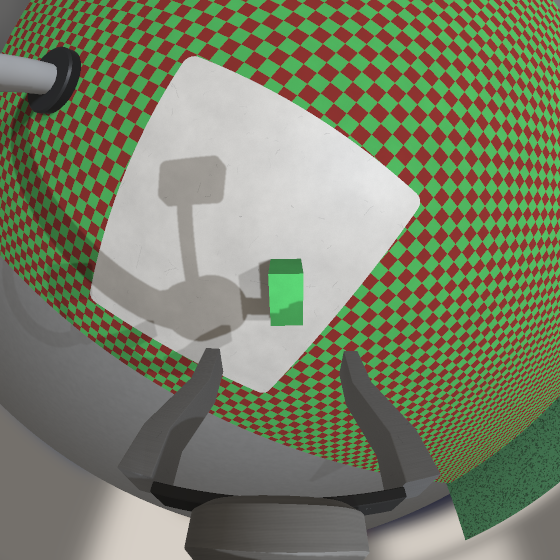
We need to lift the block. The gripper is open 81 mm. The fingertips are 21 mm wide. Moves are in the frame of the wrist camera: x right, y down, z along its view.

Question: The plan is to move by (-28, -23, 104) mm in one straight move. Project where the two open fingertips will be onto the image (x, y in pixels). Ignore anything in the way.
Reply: (216, 309) and (292, 311)

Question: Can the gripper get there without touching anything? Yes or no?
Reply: No
